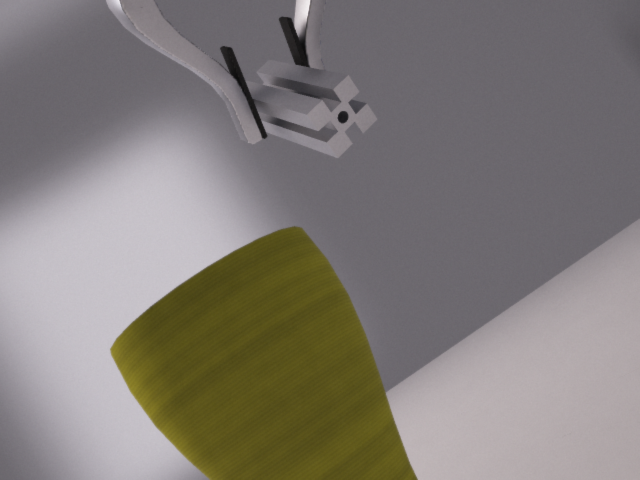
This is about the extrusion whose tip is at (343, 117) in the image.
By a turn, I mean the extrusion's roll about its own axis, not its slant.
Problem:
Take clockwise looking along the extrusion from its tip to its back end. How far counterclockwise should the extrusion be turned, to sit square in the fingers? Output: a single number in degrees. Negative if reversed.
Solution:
-15.1
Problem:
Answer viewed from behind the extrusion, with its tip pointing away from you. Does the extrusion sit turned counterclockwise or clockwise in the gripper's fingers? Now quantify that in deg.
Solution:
Clockwise, 15.1 deg
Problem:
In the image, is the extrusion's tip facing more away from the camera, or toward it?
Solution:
Toward
